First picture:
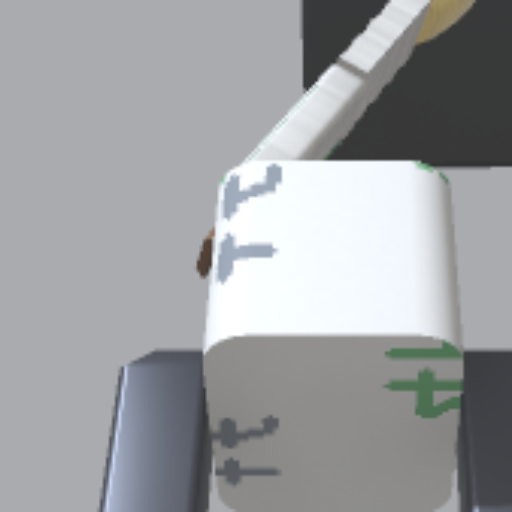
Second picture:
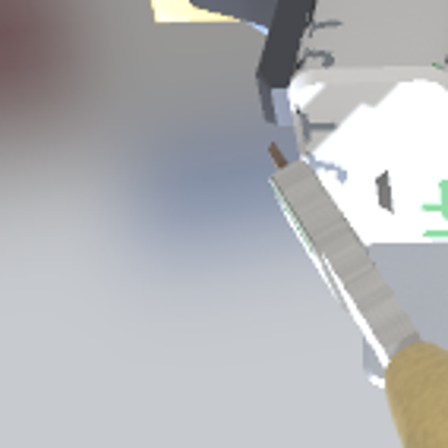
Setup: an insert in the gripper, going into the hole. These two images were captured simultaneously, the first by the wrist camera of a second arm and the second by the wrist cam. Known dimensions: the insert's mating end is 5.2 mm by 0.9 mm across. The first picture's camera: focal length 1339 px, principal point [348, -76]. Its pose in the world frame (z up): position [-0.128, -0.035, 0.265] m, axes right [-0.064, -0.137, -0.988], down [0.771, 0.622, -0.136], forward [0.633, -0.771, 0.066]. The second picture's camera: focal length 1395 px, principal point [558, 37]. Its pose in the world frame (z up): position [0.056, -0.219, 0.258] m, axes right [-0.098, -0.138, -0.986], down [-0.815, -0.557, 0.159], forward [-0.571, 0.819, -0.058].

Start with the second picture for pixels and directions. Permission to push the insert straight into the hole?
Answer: Not yet. Tilt the insert's back end 22.0° to the left and 18.9° away from the viewer, pivoting on its tip. Twist it 13.9° clockwise, as seen from its back end. Move the insert 12 mm to the right and 2 mm away from the viewer. Then push it straight in.
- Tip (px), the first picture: [204, 256]
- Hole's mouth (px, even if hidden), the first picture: [332, 222]
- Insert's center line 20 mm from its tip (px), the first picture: [315, 127]
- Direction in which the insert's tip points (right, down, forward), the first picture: [-0.44, 0.41, -0.80]
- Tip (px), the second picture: [278, 160]
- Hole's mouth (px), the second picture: [384, 192]
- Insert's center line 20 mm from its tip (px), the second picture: [335, 248]
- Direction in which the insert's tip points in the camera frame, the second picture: [-0.44, -0.34, 0.83]
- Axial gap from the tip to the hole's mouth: 1 mm
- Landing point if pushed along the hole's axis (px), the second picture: [278, 157]
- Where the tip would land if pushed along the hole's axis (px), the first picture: [203, 262]
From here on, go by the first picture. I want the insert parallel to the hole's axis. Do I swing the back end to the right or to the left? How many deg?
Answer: 27.0° left
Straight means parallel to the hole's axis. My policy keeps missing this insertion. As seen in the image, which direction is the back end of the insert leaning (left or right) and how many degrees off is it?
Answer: Right, 27.0 degrees
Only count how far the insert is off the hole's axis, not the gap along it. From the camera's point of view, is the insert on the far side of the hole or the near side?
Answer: The far side
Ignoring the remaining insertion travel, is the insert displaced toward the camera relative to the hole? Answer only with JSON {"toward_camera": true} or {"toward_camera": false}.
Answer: {"toward_camera": false}
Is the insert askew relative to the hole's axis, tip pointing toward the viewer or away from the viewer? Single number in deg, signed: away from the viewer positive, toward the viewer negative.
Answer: -9.9
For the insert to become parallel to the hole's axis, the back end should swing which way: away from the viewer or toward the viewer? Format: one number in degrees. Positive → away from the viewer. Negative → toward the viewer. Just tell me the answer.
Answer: -9.9
